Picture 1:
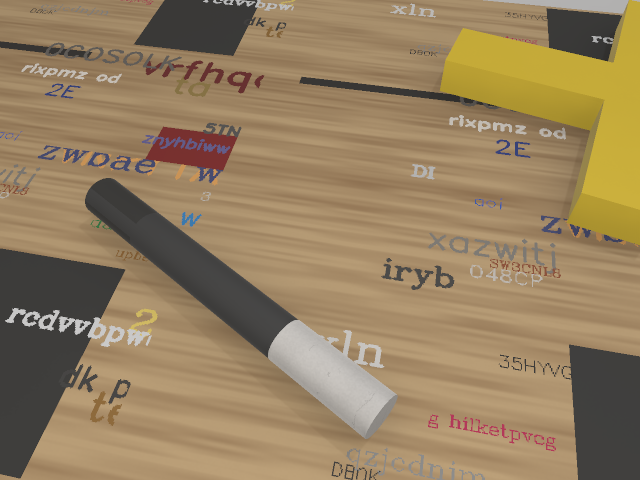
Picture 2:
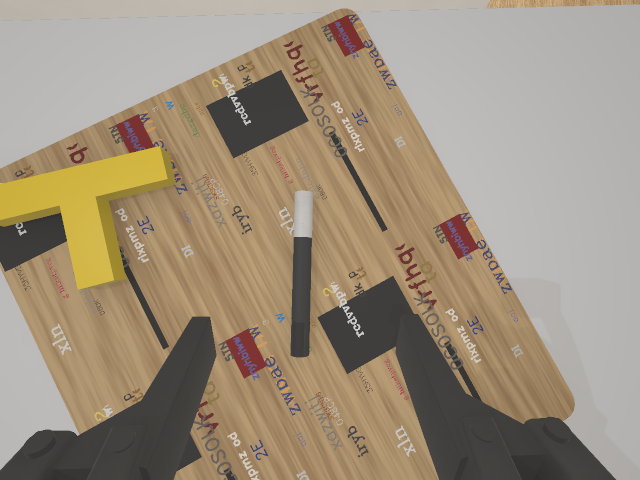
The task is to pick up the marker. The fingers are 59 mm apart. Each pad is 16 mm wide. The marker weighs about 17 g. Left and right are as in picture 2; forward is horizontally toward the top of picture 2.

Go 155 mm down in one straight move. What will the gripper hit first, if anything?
Nothing
